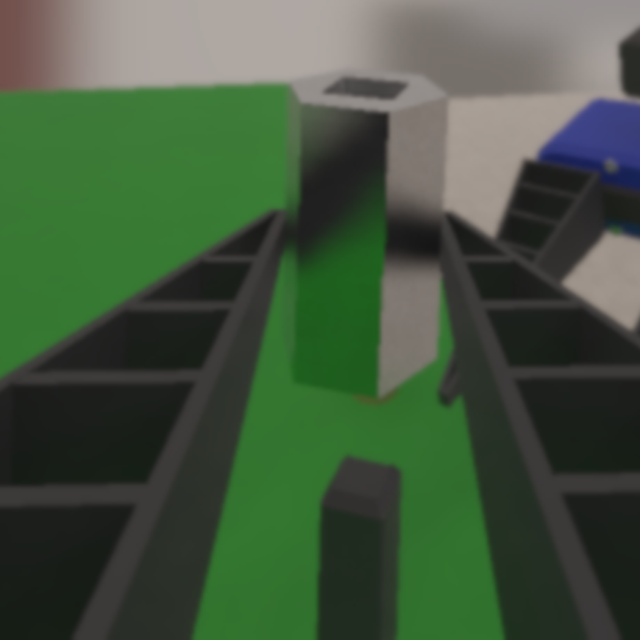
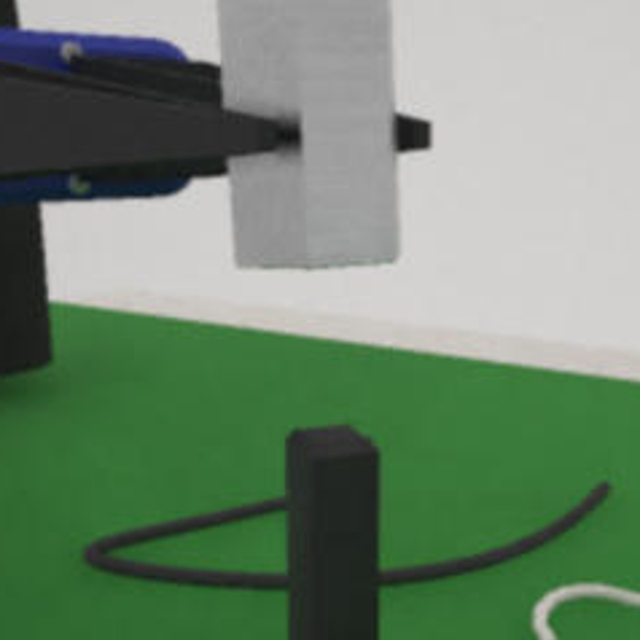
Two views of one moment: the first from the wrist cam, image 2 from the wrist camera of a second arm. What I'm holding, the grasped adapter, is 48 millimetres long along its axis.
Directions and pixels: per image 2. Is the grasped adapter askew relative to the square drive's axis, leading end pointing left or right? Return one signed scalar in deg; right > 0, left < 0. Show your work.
Leading end at (321, 261)
30 mm back along its center line: (311, 70)
If it were straight, that would be at (319, 69)
The difference has a component of 8.8 px left
At about 6.4 px/mm, that's 8.8 / 6.4 = 1.4 mm
Its back end leans asin(1.4 / 30) = 3° that way, so its leading end points right
=> 3
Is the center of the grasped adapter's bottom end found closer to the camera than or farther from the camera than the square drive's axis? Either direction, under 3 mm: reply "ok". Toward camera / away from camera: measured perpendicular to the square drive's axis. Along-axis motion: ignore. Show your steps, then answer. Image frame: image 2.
Image 2: leading end at (321, 261), square drive at (331, 433)
Image 1: leading end at (357, 345), square drive at (362, 476)
Let g be the gap along the axis, d the offset away from image 2's camera, and s the offset to the right in image 2
s ≈ -1.6 mm
In image 2 it looks 28.2 mm out along the axis: 0.96 g + 0.28 d = 28.2
In image 1 it looks 19.3 mm out along the axis: 0.79 g - 0.48 d + 0.38 s = 19.3
Solving: g = 28.0 mm, d = 4.6 mm
=> Farther
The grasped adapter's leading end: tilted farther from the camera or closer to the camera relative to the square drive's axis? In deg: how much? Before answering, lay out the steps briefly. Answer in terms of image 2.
If it were straight, the grasped adapter would be seen about 82° from end-on
It's seen about 85° from end-on
Its back end leans 85 - 82 = 3° farther from the camera, so its leading end points closer to the camera
=> Closer, 3°
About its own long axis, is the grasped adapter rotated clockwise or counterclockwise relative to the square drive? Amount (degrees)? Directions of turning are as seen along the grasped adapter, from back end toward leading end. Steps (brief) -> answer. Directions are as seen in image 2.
Across its leading end, its midline runs from (240, 267) to (396, 255)
Matched to the square drive, that would run from (239, 266) to (398, 255)
So it's rolled about 3° counterclockwise
=> Counterclockwise, 3°
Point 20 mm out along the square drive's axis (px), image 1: (365, 373)
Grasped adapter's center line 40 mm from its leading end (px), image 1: (365, 132)
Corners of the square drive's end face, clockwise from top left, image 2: (291, 428), (349, 422), (373, 438), (312, 445)
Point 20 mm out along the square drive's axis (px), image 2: (331, 314)
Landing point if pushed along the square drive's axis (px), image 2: (322, 425)
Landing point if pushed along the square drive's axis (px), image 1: (353, 495)
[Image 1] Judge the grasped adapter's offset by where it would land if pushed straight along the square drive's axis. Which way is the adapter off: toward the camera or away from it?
Toward the camera, 4.6 mm.
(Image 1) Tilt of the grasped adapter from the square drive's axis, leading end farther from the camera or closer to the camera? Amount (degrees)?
Farther, 4°
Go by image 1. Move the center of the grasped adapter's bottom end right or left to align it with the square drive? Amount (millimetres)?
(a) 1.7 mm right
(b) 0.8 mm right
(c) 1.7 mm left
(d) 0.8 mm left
a
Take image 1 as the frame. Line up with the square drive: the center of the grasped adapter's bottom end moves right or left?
Right
